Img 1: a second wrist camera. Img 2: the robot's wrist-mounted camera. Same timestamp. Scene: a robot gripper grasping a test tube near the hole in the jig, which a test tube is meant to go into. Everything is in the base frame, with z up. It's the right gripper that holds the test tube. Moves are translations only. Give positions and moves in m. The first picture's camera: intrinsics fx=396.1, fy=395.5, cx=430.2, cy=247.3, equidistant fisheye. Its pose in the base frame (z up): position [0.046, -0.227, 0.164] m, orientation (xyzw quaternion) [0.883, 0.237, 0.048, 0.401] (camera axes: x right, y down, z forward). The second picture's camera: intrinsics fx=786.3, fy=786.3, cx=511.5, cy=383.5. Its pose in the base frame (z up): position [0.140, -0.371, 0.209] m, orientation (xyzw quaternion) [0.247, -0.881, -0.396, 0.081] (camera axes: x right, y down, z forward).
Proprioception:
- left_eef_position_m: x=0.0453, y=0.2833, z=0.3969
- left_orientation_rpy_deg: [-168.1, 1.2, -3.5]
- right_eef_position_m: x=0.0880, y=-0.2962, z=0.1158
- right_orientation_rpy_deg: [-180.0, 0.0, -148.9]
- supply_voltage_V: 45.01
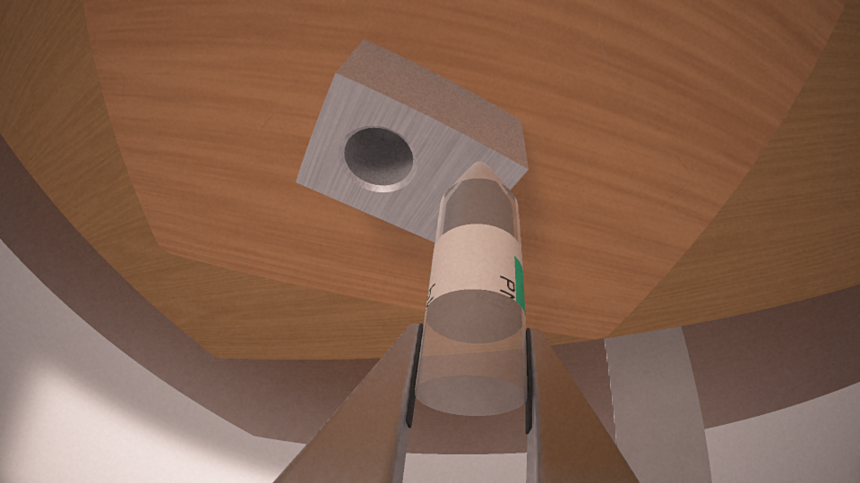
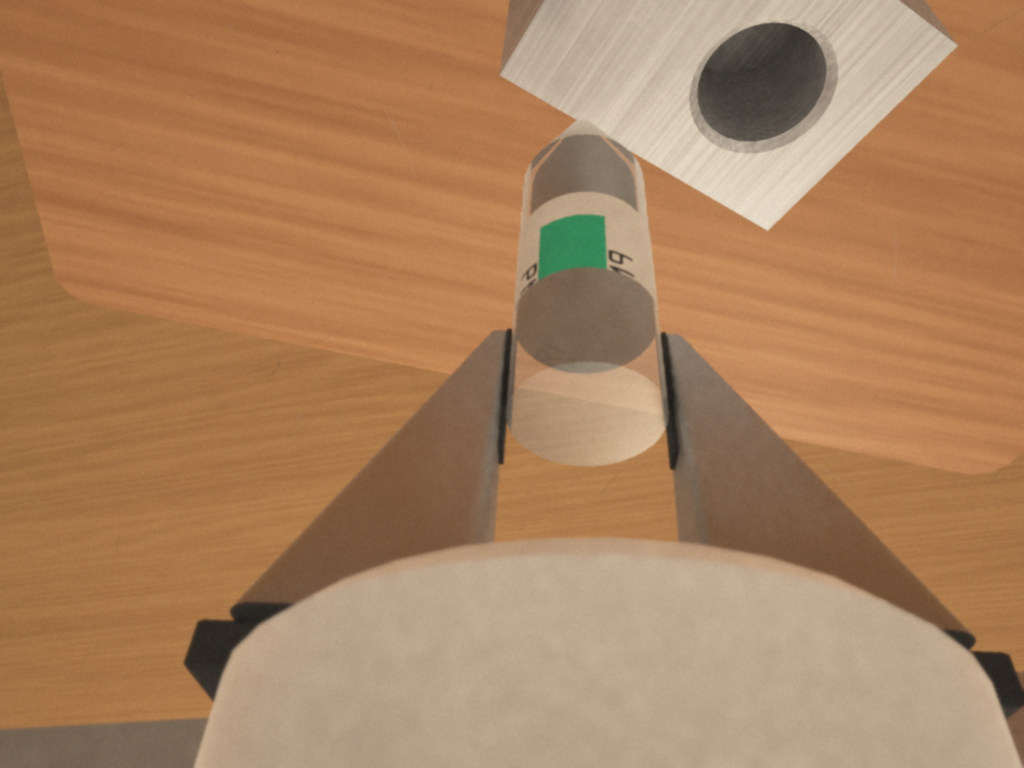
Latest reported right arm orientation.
[-180.0, 0.0, -148.9]
